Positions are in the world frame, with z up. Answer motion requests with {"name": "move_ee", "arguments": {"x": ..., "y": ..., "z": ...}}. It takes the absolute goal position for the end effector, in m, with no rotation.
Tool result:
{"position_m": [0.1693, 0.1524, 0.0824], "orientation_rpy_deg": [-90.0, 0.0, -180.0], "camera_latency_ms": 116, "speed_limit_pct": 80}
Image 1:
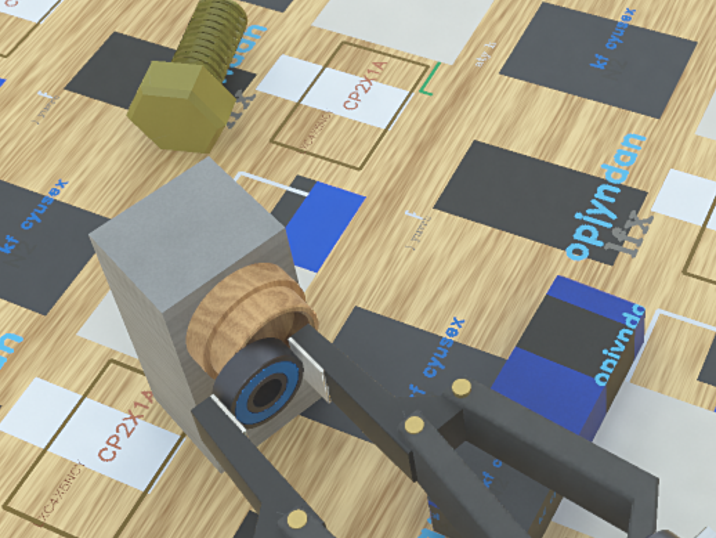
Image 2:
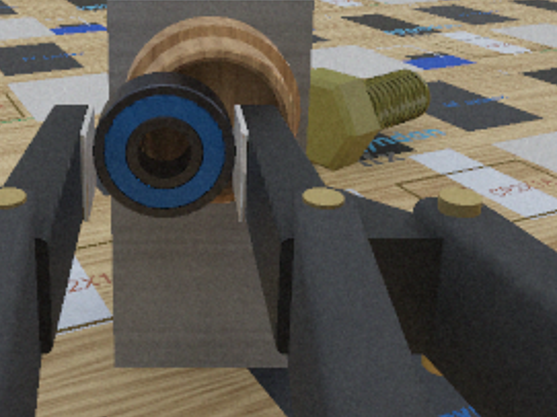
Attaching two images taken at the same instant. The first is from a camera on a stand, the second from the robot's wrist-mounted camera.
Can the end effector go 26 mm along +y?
{"name": "move_ee", "arguments": {"x": 0.1693, "y": 0.1784, "z": 0.0824}}
